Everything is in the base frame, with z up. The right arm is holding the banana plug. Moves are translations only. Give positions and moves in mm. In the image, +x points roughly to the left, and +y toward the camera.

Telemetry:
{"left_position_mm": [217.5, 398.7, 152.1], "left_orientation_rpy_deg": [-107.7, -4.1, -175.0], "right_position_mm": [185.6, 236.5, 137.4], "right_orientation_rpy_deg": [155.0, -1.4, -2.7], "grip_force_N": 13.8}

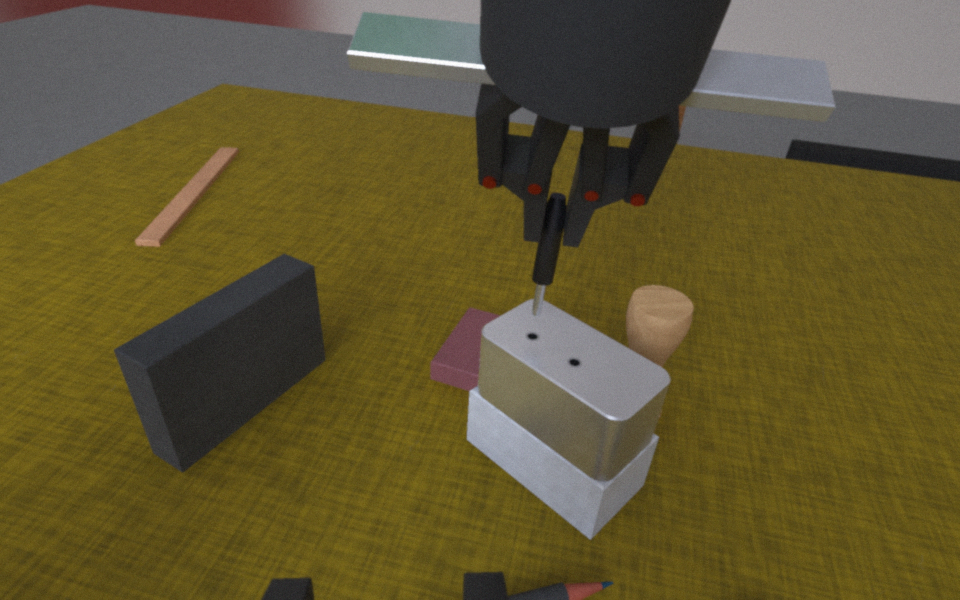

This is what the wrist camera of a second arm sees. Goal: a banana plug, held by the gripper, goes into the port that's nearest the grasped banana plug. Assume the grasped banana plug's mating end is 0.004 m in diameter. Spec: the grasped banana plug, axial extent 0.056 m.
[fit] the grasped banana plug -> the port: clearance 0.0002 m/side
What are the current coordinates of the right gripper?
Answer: [185.6, 236.5, 137.4]

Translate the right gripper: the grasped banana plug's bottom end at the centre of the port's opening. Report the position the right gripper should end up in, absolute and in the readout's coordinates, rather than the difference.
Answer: [185.8, 237.8, 126.5]
